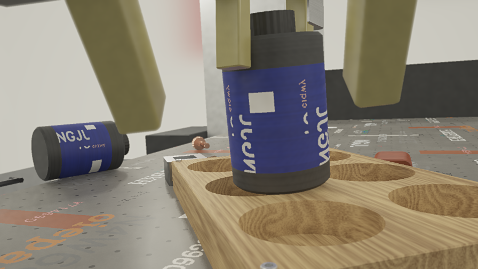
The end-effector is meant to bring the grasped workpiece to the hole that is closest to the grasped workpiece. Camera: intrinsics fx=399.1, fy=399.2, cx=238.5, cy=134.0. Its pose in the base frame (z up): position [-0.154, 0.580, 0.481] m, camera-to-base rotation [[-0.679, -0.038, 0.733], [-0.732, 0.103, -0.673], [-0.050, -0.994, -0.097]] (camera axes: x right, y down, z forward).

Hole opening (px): (255, 183)
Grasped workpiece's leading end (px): (281, 179)
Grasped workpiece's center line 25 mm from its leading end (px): (277, 136)
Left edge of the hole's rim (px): (205, 185)
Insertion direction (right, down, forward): [0.05, 0.99, 0.10]
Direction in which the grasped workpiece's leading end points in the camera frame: [0.09, 0.98, 0.18]
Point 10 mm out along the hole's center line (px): (254, 166)
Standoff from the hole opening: 2.6 mm
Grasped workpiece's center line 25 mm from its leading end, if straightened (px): (279, 136)
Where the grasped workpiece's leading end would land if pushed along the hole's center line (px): (281, 184)

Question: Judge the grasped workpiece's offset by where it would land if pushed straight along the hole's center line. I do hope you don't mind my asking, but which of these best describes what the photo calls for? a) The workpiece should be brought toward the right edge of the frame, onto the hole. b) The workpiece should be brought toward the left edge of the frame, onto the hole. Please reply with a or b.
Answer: b

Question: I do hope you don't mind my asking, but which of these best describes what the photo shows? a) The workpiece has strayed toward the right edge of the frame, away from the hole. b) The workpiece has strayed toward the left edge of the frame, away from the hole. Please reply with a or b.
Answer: a

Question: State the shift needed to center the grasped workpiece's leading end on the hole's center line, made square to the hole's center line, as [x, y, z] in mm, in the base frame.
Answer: [13.3, 8.1, 0.0]

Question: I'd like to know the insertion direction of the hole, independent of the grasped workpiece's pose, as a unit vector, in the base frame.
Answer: [0.00, 0.00, -1.00]

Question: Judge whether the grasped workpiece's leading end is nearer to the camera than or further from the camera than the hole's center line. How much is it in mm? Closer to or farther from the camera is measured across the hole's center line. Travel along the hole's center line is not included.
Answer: Unclear from this view: somewhere between 13.0 mm nearer and 2.0 mm nearer. I'd look again from closer, or from another side.

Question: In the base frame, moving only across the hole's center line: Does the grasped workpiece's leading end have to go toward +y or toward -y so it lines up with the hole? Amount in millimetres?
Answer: 8.1 mm +y

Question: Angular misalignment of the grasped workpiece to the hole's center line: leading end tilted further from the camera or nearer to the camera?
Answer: Further

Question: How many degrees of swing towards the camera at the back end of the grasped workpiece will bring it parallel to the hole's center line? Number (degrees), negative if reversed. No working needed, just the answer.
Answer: -5
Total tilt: 5 degrees
